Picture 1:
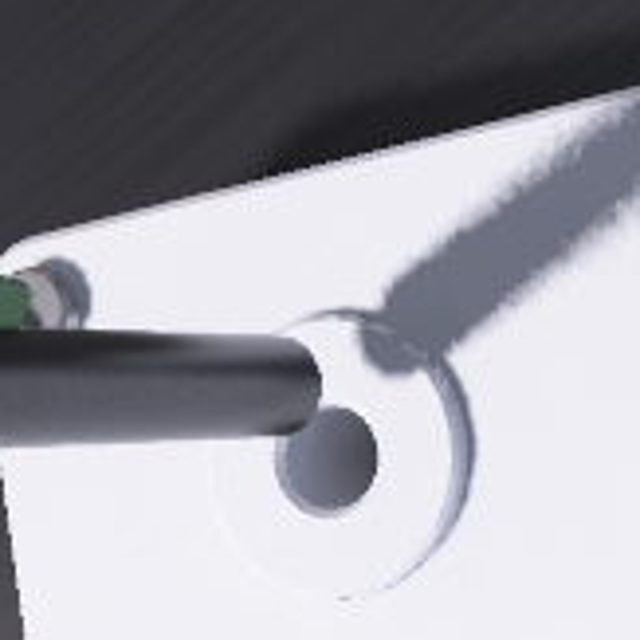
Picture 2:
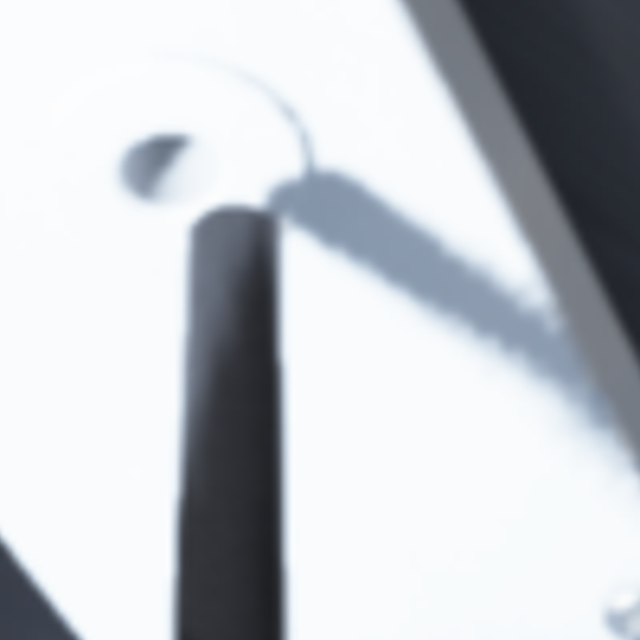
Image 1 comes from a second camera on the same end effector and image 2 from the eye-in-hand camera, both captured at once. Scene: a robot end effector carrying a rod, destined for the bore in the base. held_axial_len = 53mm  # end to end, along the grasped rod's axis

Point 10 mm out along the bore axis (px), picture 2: [167, 274]
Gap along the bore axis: 7.5 mm
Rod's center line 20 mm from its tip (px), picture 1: [127, 386]
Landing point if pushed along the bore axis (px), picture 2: [233, 164]
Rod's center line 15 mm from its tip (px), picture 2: [232, 417]
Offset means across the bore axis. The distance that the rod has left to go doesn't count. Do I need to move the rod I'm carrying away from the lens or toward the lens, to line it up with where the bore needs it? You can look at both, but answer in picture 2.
I need to move it away from the lens.
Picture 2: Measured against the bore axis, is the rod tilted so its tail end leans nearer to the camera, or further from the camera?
Further
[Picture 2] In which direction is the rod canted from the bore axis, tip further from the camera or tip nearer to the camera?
Nearer
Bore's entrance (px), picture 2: [171, 176]
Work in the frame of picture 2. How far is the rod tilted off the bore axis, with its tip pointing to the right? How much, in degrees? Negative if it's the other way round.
0.8
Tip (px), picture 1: [275, 386]
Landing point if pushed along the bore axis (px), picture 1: [330, 389]
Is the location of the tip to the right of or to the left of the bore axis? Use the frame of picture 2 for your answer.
Right
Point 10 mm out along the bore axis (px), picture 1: [252, 455]
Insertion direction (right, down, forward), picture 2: [-0.02, -0.54, 0.84]
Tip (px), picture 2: [234, 237]
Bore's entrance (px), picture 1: [327, 457]
